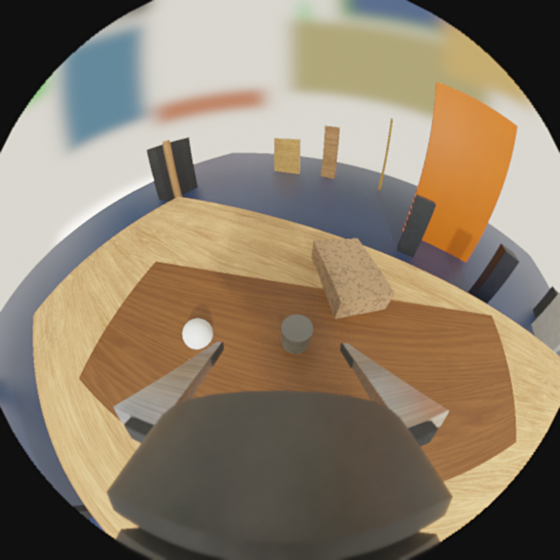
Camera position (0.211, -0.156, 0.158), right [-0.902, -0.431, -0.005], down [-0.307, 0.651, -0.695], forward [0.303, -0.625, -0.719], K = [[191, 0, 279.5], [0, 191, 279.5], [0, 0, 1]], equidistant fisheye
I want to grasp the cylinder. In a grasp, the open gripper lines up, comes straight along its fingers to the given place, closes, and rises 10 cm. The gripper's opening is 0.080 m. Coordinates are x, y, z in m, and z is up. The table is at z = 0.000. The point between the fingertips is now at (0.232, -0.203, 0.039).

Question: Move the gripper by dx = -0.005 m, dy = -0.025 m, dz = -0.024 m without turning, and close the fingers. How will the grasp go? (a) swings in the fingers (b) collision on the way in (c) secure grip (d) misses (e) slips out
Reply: c
